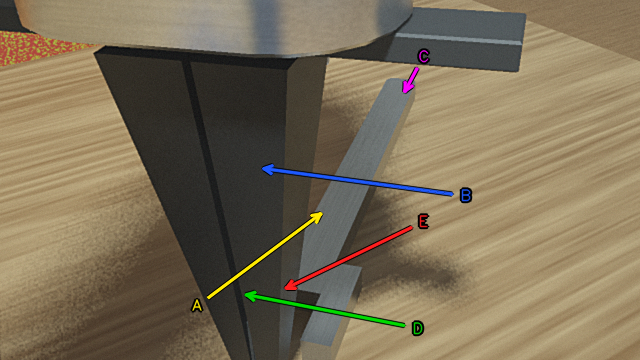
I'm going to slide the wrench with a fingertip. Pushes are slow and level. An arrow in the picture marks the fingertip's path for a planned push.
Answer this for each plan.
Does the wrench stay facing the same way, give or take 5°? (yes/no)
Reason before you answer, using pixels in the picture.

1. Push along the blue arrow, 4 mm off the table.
Center of mass: (351, 191)
Path: (451, 194) to (263, 168)
Looking along the push, its line passes 9 mm right of the center of mass.
Pushing on the right turns it counterclockwise.
Answer: no
